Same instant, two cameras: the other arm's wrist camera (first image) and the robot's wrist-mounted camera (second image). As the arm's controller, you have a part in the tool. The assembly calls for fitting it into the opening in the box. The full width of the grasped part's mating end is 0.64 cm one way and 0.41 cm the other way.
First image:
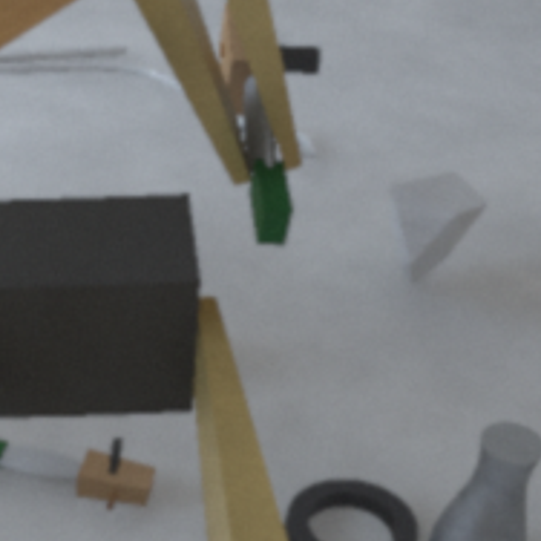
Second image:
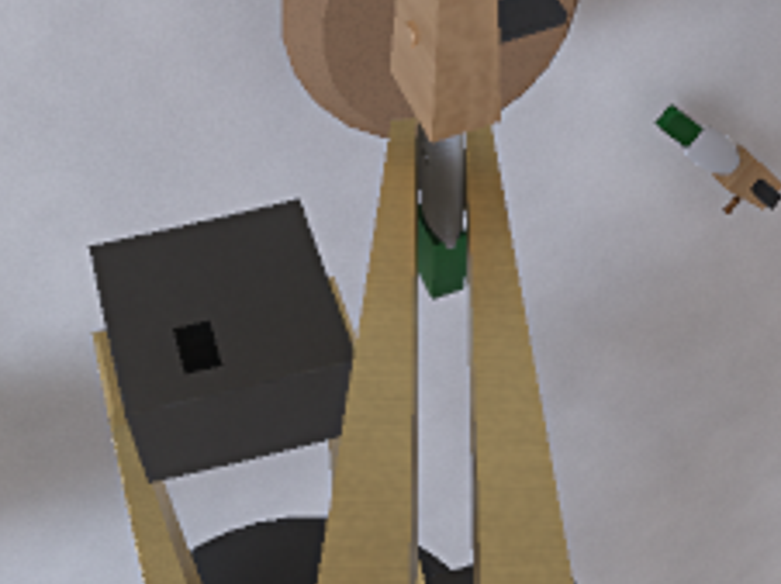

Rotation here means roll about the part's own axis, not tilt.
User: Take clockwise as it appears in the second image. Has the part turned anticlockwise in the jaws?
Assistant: yes

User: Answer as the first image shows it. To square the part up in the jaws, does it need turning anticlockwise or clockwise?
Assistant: anticlockwise

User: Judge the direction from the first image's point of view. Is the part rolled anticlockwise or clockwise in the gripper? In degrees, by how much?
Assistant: 23° clockwise
